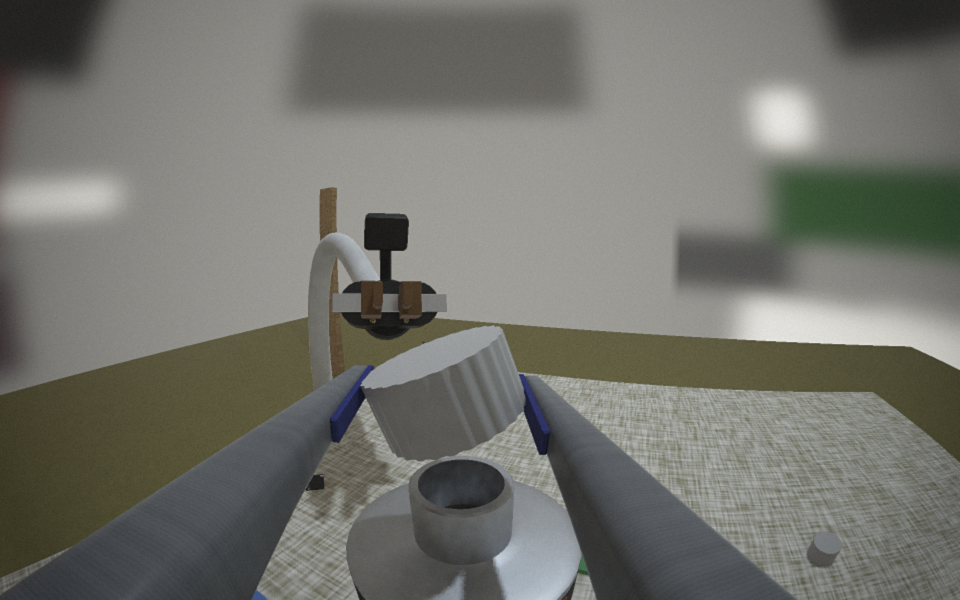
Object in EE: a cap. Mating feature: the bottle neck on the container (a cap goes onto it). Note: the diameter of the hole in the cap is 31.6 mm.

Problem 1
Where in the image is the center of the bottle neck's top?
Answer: [461, 482]
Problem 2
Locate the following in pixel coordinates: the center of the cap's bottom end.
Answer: [457, 419]
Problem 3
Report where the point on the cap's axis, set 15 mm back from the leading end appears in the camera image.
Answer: [434, 365]
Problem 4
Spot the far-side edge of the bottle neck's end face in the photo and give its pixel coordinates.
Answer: [460, 455]
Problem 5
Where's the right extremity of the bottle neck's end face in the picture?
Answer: [511, 479]
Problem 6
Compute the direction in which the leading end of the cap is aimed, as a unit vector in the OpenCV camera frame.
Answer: [0.34, 0.93, 0.11]
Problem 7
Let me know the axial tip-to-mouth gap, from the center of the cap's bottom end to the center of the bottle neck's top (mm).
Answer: 22.0 mm
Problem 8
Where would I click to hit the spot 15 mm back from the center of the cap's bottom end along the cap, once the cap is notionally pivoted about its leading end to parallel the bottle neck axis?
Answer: [455, 362]
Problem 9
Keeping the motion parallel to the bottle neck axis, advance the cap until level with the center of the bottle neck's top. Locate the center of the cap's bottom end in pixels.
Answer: [459, 489]
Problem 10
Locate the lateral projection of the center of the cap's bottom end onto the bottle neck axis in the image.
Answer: [459, 413]
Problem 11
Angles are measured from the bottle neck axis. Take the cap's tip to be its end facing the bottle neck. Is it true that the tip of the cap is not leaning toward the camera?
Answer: No
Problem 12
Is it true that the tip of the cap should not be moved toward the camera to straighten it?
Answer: Yes
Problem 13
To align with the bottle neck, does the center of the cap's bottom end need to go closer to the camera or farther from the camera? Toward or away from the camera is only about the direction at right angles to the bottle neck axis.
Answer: farther
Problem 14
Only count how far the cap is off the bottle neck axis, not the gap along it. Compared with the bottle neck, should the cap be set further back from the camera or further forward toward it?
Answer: Further back
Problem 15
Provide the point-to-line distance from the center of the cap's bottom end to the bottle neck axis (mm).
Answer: 3.6 mm
